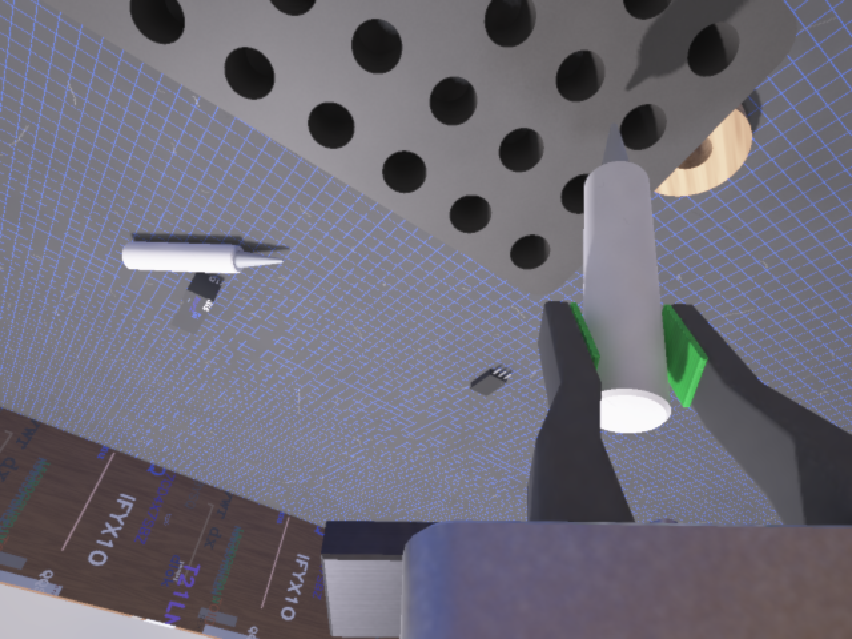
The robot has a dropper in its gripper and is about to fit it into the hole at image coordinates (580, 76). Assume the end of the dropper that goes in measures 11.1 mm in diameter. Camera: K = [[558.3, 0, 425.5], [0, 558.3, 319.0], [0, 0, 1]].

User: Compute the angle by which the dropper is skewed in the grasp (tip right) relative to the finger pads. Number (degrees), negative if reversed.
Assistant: 9.9
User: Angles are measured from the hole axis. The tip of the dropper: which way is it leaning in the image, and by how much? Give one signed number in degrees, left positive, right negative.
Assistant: -11.4°
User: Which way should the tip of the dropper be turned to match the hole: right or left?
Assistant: Left
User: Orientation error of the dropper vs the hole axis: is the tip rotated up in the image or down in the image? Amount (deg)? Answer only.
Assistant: up, 15.5 degrees
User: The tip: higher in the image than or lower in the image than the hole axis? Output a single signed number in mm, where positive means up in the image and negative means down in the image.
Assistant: -12.6
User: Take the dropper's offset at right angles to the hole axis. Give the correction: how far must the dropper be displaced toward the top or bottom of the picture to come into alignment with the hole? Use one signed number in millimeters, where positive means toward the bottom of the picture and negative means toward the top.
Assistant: -12.6 mm
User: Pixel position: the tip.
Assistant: (613, 126)
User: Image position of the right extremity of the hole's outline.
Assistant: (604, 76)
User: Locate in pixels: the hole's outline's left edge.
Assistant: (555, 76)
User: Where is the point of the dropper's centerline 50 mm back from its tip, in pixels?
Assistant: (618, 229)
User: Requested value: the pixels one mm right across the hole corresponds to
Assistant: 3.0
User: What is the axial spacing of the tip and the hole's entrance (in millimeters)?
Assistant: 12.3 mm
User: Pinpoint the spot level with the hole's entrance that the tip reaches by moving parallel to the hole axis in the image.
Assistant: (603, 114)
